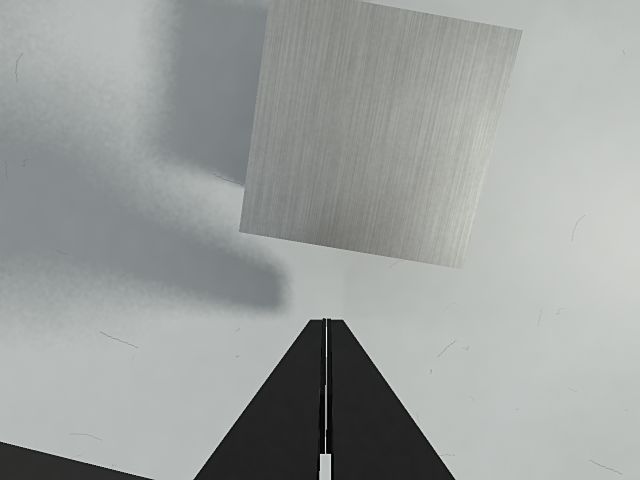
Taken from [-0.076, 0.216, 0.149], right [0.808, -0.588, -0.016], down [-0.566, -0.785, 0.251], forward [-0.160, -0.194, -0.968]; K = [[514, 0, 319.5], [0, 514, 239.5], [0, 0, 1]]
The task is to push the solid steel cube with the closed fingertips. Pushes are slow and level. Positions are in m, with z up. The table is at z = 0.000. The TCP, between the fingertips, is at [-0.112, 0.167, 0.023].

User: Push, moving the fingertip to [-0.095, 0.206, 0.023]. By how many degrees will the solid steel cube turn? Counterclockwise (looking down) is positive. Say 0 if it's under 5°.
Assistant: -20

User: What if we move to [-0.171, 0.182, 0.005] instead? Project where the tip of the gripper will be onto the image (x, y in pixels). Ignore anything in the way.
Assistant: [146, 379]

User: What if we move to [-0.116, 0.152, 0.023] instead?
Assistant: [345, 389]

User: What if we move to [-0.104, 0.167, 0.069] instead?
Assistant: [363, 432]

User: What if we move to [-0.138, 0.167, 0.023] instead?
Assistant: [250, 391]

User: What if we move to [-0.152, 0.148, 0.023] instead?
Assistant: [252, 462]

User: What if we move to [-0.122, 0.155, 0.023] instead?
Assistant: [321, 391]
